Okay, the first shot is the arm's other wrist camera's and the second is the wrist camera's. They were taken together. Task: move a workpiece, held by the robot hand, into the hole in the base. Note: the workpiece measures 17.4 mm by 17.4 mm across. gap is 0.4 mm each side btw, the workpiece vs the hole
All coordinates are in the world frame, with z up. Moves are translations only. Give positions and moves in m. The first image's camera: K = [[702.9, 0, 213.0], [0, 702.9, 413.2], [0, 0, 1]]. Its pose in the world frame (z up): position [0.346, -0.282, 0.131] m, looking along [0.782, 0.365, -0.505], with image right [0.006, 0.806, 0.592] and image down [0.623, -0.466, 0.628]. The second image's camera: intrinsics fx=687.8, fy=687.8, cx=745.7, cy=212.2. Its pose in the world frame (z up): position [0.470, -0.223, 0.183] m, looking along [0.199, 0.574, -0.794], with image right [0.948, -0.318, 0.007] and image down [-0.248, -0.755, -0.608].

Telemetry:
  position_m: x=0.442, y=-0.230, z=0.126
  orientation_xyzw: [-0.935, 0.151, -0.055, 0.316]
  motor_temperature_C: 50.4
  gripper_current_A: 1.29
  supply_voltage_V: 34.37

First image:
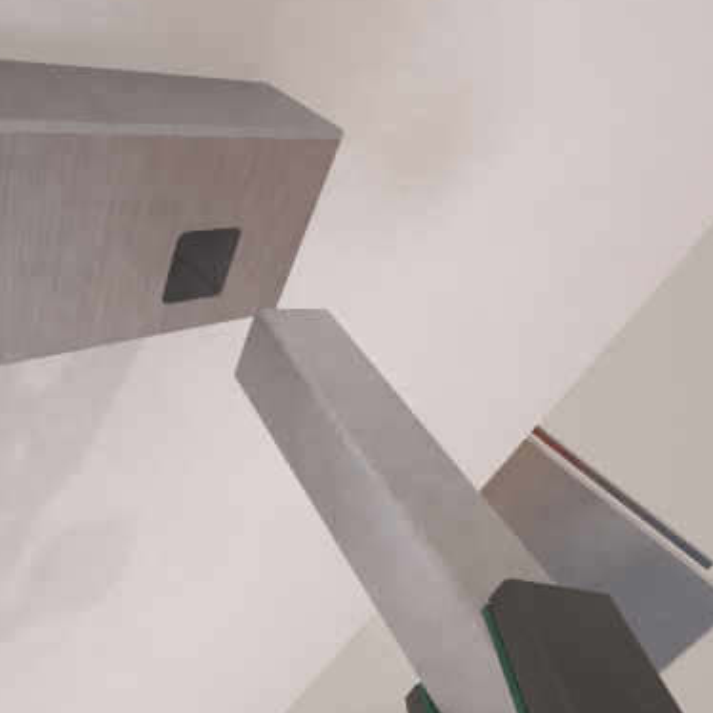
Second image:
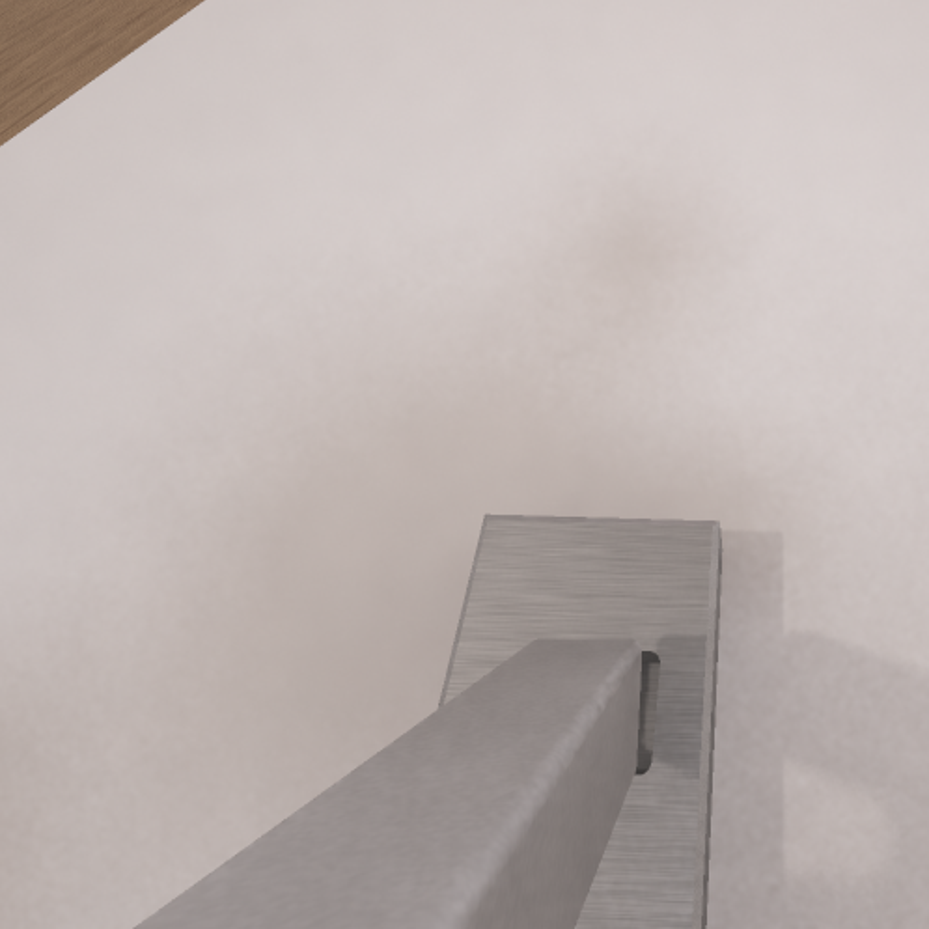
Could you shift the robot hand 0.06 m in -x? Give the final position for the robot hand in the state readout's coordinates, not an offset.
x=0.382, y=-0.230, z=0.126
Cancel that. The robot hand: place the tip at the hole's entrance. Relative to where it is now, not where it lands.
x=-0.001, y=0.001, z=-0.029
